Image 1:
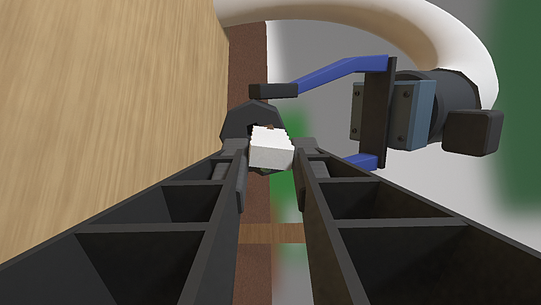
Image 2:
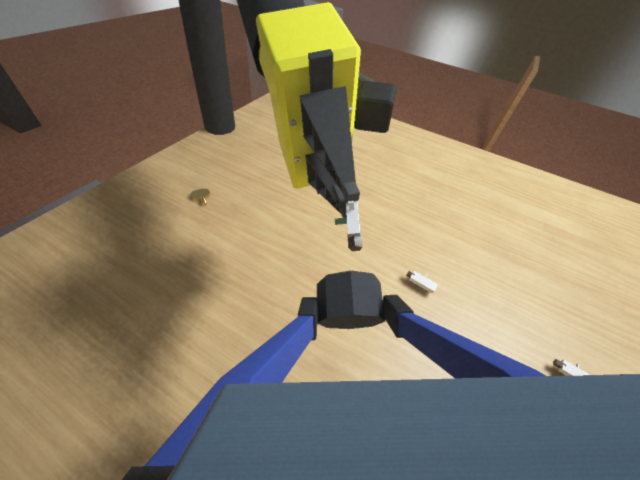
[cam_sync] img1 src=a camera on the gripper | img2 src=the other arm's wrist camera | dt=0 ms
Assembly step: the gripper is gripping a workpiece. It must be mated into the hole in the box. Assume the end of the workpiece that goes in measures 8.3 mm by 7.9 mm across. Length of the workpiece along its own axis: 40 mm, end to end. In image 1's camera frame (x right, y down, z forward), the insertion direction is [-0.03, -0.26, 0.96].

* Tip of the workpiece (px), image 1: [267, 132]
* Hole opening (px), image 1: [253, 131]
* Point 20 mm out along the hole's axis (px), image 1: [252, 139]
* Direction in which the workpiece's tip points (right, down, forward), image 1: [-0.04, -0.26, 0.96]
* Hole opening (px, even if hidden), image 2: [352, 281]
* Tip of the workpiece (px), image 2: [355, 248]
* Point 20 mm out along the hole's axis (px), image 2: [350, 249]
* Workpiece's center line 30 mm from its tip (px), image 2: [351, 205]
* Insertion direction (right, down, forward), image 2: [0.02, 0.89, -0.46]
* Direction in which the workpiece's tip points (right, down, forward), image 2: [0.02, 0.89, -0.46]
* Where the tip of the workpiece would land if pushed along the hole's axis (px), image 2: [358, 276]
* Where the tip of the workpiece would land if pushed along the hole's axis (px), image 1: [267, 126]
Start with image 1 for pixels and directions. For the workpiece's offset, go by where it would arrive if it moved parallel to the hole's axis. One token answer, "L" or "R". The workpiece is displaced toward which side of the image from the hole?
R
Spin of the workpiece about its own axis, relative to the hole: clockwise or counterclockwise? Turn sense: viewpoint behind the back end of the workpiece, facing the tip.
Clockwise
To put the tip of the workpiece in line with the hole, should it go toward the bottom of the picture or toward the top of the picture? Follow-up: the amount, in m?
Down, 0.0024 m
